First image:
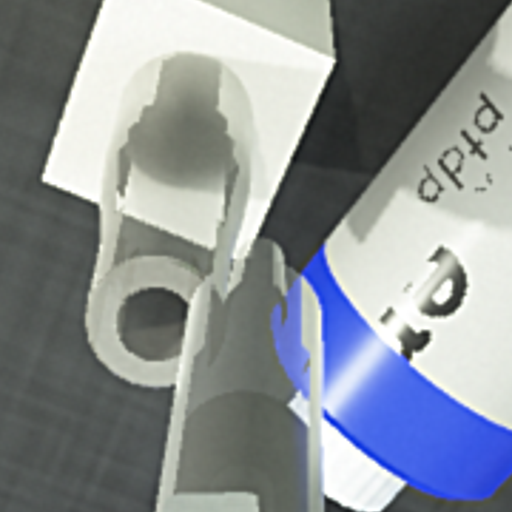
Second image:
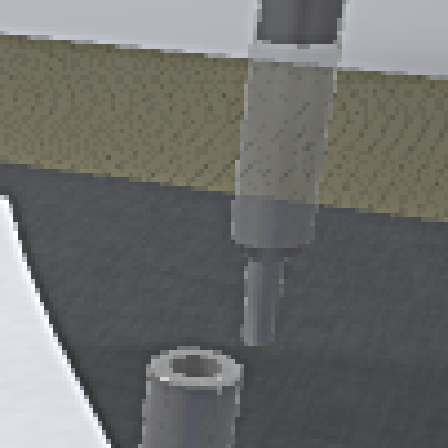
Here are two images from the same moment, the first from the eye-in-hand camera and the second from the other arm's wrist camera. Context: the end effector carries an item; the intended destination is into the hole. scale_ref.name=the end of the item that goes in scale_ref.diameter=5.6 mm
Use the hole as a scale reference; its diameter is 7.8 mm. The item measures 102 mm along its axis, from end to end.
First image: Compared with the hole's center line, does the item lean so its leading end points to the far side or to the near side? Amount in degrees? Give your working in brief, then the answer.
If it were straight, the item would be seen about 22° from end-on
It's seen about 20° from end-on
Its rear end leans 22 - 20 = 2° to the near side, so its leading end points to the far side
=> 2 deg to the far side
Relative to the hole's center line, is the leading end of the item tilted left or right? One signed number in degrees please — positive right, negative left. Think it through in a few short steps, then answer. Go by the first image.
Leading end at [259, 260]
30 mm back along its center line: [249, 392]
If it were straight, that would be at [255, 405]
The difference has a component of 7.4 px left
At about 12.6 px/mm, that's 7.4 / 12.6 = 0.6 mm
Its rear end leans asin(0.6 / 30) = 1° that way, so its leading end points right
=> +1
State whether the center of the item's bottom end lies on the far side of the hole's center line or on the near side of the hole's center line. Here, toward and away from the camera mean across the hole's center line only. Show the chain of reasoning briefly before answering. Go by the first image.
The first image: leading end at [259, 260], hole at [155, 324]
The second image: leading end at [256, 340], hole at [196, 366]
Let g be the gap along the axis, d the offset away from the first image's camera, and s the offset to the right in the first image
s ≈ 9.3 mm
In the first image it looks -7.3 mm out along the axis: 0.41 g + 0.91 d - 0.06 s = -7.3
In the second image it looks 4.6 mm out along the axis: 0.92 g - 0.39 d + 0.04 s = 4.6
Solving: g = 1.2 mm, d = -8.0 mm
=> near side
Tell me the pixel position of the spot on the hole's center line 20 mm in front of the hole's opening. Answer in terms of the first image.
[142, 419]
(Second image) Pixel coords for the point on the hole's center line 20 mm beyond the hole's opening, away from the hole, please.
[213, 230]
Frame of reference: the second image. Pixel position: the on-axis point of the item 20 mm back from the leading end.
[274, 204]
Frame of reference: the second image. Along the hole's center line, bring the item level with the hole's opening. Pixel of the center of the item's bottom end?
[255, 348]
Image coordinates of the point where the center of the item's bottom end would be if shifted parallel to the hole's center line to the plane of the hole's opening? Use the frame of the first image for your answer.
[259, 255]
